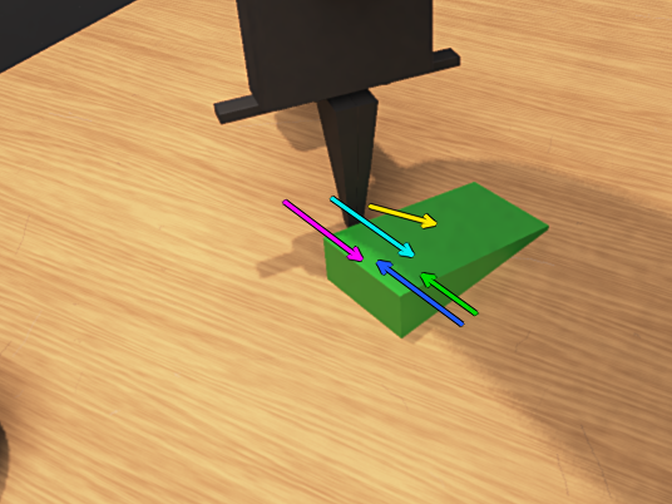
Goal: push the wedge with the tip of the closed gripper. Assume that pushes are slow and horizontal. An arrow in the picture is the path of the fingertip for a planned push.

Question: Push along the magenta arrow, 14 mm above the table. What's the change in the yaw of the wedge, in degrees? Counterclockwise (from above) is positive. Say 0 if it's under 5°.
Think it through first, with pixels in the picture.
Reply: The push goes from (285, 202) to (360, 258).
In the picture, it goes mostly right.
The center of mass is at (421, 253). Projected to the push's height, it's at (421, 246).
The push's line passes below the center of mass.
Pushing right, below the center of mass, turns it counterclockwise.
Answer: 13
